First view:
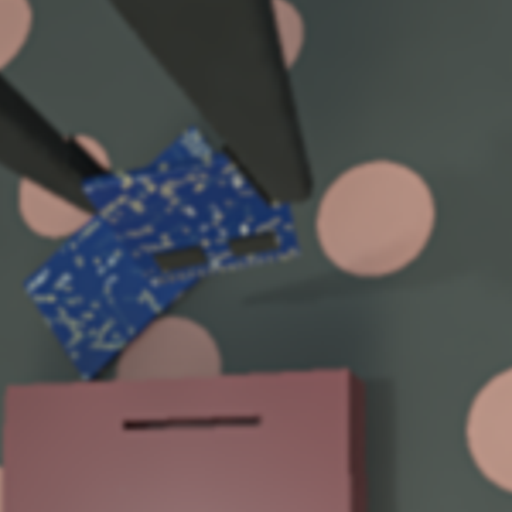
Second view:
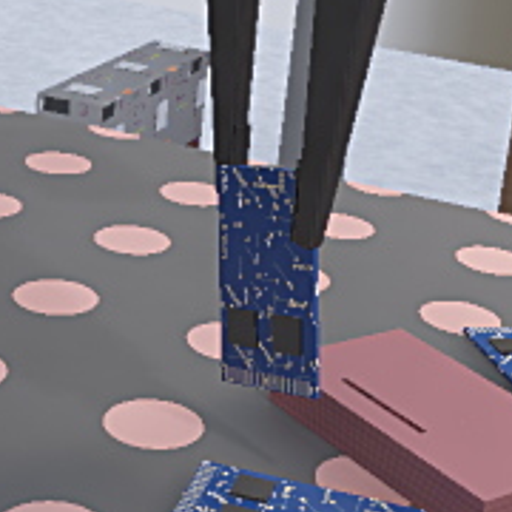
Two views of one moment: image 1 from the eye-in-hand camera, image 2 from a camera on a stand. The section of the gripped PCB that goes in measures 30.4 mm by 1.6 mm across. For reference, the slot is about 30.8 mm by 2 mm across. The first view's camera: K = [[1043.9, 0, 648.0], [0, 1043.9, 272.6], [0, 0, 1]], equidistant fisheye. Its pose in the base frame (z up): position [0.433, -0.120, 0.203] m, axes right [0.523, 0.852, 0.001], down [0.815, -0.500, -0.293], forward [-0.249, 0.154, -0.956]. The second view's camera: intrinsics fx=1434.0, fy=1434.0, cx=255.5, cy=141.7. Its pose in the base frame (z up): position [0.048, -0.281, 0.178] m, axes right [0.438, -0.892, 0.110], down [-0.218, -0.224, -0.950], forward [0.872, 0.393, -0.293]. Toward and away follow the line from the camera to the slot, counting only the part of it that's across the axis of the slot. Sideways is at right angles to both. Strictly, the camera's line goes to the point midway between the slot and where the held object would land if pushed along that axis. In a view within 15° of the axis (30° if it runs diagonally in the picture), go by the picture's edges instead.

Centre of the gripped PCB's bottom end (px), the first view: (225, 267)

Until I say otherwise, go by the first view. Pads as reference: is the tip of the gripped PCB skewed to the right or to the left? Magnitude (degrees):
Left, 15°

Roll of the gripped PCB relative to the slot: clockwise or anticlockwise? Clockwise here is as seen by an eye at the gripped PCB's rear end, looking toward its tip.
Anticlockwise
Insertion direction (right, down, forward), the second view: [-0.11, 0.95, 0.29]
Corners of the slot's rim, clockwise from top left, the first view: (123, 420), (261, 415), (261, 425), (122, 430)

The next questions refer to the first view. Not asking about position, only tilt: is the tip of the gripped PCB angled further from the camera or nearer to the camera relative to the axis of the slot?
Further

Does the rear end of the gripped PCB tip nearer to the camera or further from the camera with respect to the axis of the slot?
Nearer
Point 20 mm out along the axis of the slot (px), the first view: (145, 405)
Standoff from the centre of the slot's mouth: 6.2 mm
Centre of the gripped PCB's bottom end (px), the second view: (269, 389)

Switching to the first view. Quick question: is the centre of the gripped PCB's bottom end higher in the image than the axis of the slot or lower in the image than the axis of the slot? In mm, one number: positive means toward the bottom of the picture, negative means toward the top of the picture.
-30.3

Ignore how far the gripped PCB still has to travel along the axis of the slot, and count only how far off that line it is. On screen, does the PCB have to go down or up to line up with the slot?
Down
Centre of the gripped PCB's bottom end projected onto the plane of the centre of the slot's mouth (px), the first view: (236, 276)
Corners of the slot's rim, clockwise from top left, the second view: (340, 379), (346, 378), (426, 431), (420, 433)
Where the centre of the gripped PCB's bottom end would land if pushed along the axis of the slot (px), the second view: (266, 412)
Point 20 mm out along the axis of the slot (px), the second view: (393, 332)
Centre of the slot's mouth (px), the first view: (190, 423)
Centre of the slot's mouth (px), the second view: (382, 404)

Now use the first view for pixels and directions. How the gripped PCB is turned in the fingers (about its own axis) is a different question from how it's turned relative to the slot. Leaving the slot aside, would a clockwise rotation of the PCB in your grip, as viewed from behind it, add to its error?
No

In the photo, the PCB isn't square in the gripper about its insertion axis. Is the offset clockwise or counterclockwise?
Counterclockwise
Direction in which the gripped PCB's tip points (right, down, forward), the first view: [-0.25, 0.27, 0.93]
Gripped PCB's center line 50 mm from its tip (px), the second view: (266, 184)

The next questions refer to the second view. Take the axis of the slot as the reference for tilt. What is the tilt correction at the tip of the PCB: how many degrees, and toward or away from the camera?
12° away from the camera

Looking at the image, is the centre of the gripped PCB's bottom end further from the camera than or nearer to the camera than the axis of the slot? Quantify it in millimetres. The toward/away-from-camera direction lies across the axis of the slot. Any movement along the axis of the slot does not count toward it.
Nearer, 13.2 mm

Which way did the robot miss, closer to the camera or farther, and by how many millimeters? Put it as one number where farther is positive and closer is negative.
-13.2 mm
